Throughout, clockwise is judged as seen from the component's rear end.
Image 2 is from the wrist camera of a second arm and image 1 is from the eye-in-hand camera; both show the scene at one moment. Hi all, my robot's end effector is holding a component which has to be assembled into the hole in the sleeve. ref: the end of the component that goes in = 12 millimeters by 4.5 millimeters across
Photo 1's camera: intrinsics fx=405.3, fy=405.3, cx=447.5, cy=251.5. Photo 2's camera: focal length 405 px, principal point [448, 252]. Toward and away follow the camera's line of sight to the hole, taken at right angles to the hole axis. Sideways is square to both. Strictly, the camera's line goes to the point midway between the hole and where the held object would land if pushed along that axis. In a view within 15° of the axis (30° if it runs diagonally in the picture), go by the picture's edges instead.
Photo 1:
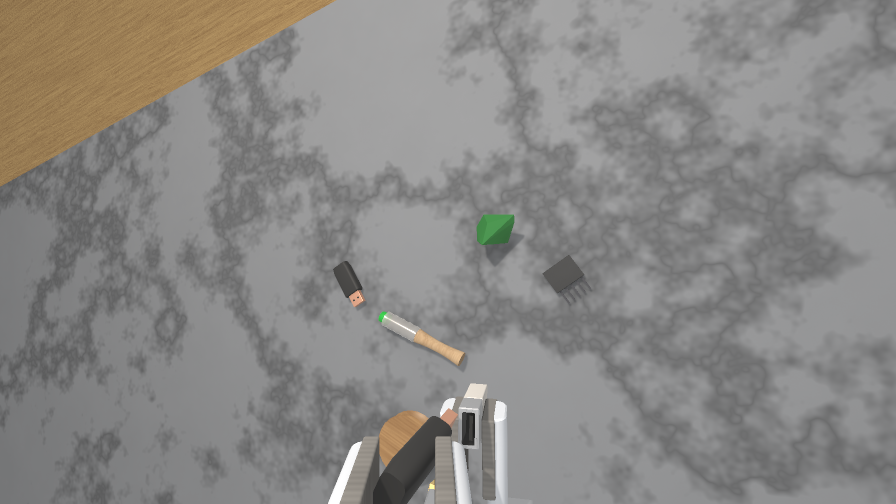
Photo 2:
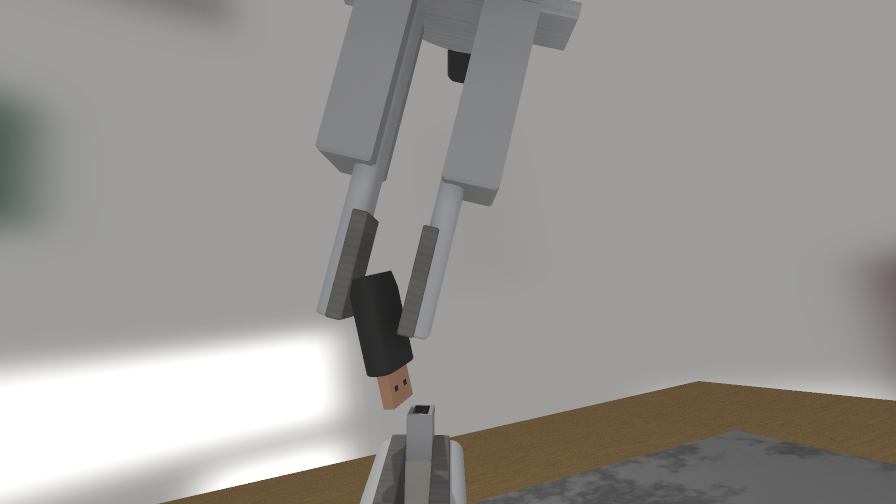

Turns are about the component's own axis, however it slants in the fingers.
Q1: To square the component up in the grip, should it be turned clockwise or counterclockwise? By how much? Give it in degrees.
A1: 24° counterclockwise

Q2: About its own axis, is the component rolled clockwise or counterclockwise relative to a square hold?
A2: clockwise
